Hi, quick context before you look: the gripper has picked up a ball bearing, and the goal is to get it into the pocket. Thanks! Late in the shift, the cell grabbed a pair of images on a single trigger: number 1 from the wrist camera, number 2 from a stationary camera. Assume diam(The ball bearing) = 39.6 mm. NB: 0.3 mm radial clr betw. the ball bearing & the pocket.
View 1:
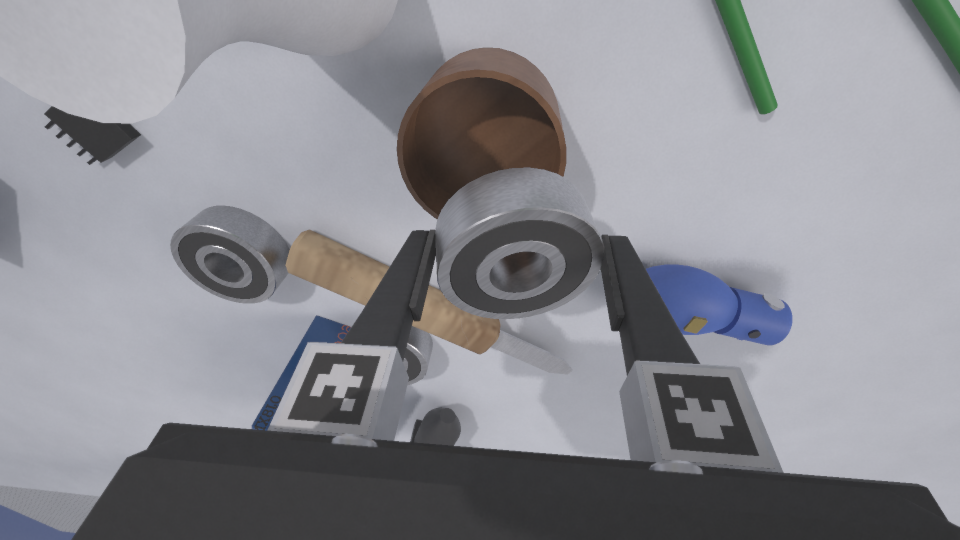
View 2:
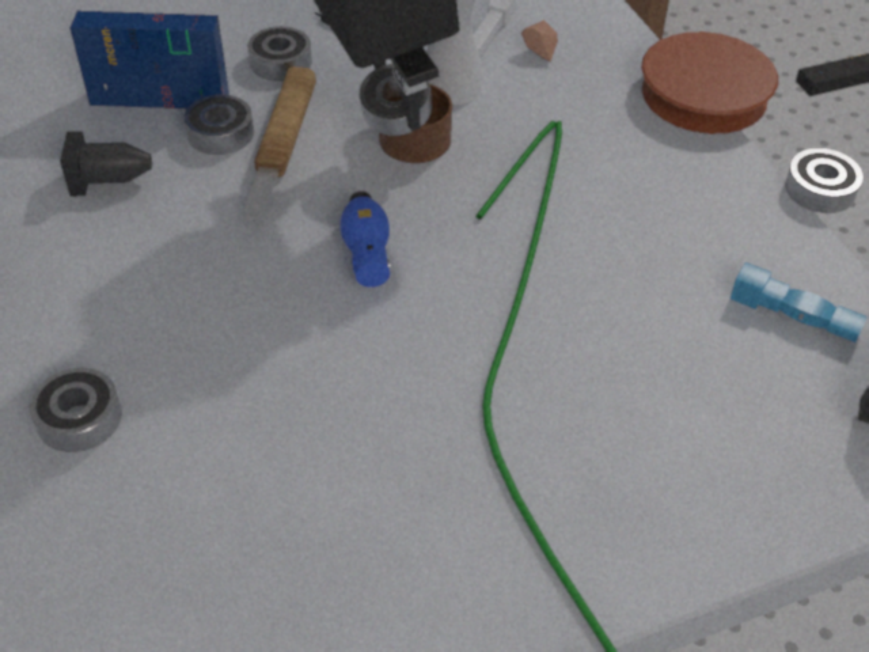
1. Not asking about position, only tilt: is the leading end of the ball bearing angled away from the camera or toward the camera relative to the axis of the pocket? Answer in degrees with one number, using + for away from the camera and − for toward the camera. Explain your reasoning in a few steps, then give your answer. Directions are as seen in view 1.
Leading end at (511, 232)
10 mm back along its center line: (518, 261)
If it were straight, that would be at (510, 256)
The difference has a component of 4.9 px away from the camera
At about 3.28 px/mm, that's 4.9 / 3.28 = 1.5 mm
Its back end leans asin(1.5 / 10) = 9° that way, so its leading end points toward the camera
Answer: -9
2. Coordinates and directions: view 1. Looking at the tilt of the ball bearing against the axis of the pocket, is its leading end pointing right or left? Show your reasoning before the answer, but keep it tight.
Leading end at (511, 232)
10 mm back along its center line: (518, 261)
If it were straight, that would be at (510, 256)
The difference has a component of 8.7 px right
At about 4.16 px/mm, that's 8.7 / 4.16 = 2.1 mm
Its back end leans asin(2.1 / 10) = 12° that way, so its leading end points left
Answer: left
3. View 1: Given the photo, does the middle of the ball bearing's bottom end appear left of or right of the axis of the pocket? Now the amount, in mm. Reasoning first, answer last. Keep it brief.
Leading end at (511, 232), pocket at (480, 163)
Gap along the axis ≈ 9.0 mm
Pushed straight in, it lands at (512, 214)
Its miss has a component of 38.7 px right
Scale that way ≈ 3.76 px/mm
Offset = 38.7 / 3.76 = 10.3 mm
Answer: right, 10.3 mm
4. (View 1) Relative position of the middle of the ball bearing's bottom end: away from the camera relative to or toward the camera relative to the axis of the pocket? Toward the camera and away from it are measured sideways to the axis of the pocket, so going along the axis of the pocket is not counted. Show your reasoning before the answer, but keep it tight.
View 1: leading end at (511, 232), pocket at (480, 163)
View 2: leading end at (396, 106), pocket at (415, 104)
Let g be the gap along the axis, d the offset away from view 1's camera, and s the offset to the right in view 1
s ≈ 10.3 mm
In view 1 it looks 15.0 mm out along the axis: 0.42 g + 0.9 d - 0.11 s = 15.0
In view 2 it looks -1.2 mm out along the axis: 0.79 g - 0.17 d - 0.59 s = -1.2
Solving: g = 9.1 mm, d = 13.7 mm
Answer: away
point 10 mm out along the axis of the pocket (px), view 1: (476, 181)
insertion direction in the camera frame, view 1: [0.10, -0.64, 0.76]
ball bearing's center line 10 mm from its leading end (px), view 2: (395, 95)
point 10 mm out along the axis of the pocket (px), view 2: (415, 90)
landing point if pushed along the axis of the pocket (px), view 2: (396, 119)
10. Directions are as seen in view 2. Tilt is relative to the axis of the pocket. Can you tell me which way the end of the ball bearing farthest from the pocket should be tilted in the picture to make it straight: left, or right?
Right
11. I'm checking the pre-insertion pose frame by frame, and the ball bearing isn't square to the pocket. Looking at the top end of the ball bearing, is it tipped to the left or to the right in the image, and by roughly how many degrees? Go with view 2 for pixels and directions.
To the left, about 5°
